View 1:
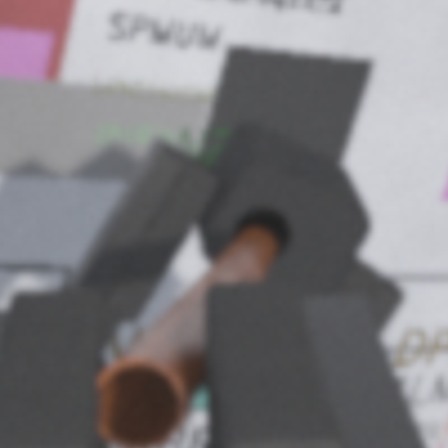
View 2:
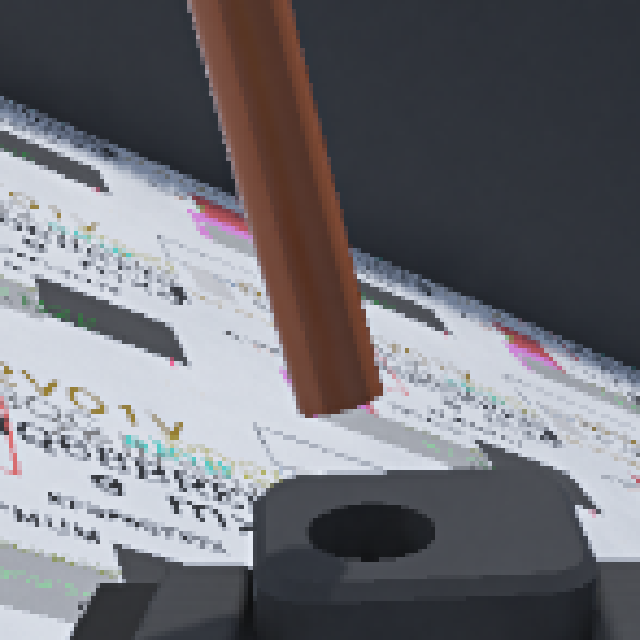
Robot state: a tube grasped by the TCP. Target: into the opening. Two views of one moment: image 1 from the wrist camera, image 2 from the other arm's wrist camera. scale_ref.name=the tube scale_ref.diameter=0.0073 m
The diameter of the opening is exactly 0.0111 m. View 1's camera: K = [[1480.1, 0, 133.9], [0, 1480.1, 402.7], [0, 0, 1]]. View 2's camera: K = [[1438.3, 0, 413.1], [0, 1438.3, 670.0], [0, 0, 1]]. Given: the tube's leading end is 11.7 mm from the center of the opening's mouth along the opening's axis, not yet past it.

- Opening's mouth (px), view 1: [261, 235]
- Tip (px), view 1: [255, 248]
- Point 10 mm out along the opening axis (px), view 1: [265, 251]
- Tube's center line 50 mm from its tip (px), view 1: [237, 272]
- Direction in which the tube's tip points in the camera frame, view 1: [0.13, -0.18, 0.98]
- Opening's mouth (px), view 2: [371, 531]
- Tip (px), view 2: [340, 402]
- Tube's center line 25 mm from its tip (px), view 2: [258, 78]
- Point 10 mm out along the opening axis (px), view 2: [369, 421]
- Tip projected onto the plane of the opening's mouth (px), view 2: [344, 531]
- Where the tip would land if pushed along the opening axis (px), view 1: [251, 229]
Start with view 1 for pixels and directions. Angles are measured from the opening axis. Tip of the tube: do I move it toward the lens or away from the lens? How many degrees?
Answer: Toward the lens, 15°
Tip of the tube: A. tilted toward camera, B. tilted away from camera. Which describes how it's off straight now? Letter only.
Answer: B
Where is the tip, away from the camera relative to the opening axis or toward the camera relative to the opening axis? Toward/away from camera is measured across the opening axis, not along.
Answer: Toward
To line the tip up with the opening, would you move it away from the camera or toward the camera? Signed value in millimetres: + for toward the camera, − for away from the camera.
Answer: -1.6
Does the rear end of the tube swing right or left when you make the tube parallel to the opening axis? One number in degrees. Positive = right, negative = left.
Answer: 4
